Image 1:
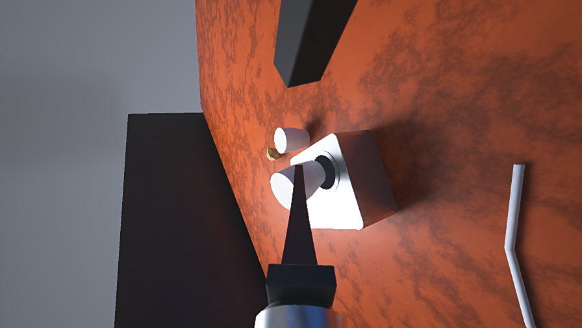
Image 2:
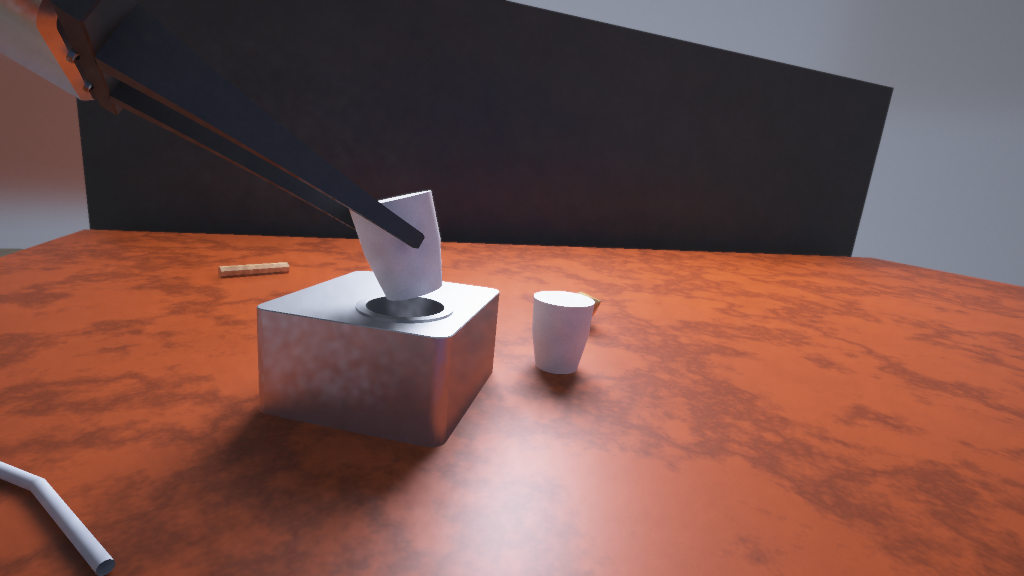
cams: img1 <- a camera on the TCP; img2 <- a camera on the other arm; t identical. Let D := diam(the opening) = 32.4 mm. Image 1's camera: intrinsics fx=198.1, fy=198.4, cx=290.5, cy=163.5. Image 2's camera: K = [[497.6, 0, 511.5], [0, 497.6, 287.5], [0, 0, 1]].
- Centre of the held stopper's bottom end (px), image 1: (315, 172)
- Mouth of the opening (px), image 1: (323, 172)
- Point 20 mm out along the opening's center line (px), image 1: (305, 176)
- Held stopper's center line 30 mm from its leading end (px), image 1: (292, 186)
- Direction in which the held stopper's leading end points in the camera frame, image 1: [0.71, -0.38, 0.59]
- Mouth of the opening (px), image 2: (405, 305)
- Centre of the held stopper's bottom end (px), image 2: (414, 291)
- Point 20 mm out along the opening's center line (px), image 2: (407, 258)
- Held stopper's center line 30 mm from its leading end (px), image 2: (396, 221)
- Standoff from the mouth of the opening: 5.8 mm
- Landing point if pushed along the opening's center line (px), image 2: (414, 304)
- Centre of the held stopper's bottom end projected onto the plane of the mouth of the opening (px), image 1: (320, 171)
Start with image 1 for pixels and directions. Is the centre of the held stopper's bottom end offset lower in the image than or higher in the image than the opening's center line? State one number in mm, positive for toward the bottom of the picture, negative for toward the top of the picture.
-1.9
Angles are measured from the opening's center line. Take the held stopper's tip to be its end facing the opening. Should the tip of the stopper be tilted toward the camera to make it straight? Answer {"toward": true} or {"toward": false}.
{"toward": true}
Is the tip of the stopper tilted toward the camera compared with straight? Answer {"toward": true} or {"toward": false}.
{"toward": false}
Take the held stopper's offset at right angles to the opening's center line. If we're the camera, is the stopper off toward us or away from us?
away from us
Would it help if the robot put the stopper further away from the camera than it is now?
No
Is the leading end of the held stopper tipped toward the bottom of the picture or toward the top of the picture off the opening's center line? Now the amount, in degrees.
Up, 15°
